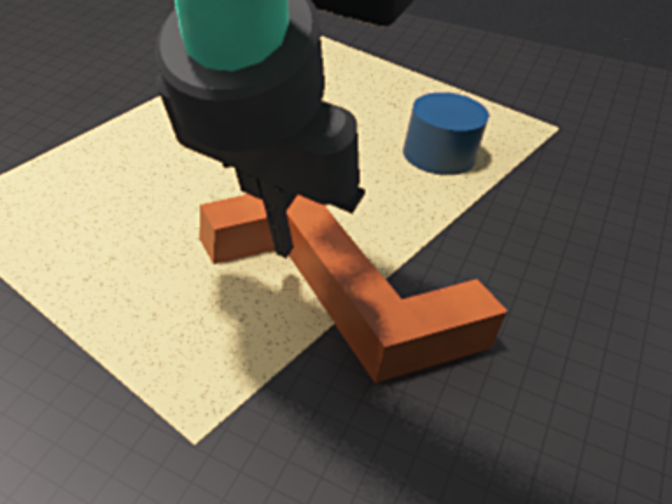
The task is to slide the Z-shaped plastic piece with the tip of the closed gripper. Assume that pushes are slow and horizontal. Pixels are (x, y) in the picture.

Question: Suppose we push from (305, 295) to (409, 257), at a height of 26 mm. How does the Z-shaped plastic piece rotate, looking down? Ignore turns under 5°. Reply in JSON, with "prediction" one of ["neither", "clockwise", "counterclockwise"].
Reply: {"prediction": "counterclockwise"}

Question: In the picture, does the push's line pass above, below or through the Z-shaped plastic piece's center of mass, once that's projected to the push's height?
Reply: Below it

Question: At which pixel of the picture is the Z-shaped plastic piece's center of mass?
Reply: (336, 271)
